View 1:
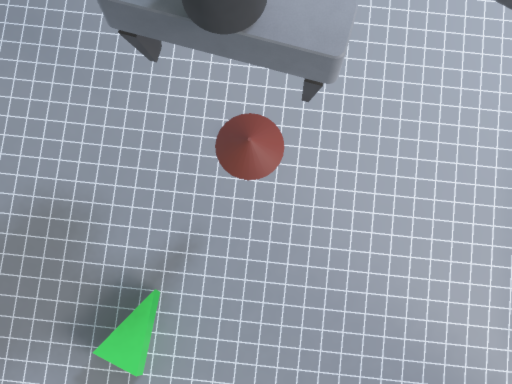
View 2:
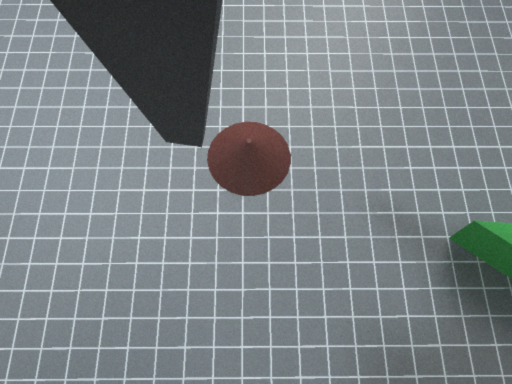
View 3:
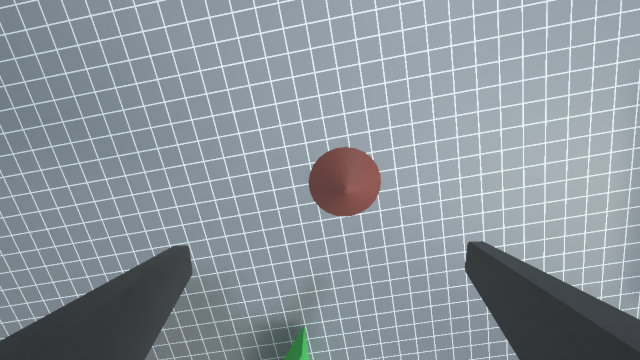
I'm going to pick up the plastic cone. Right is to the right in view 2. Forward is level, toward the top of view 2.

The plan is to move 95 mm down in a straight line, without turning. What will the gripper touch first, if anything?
Nothing
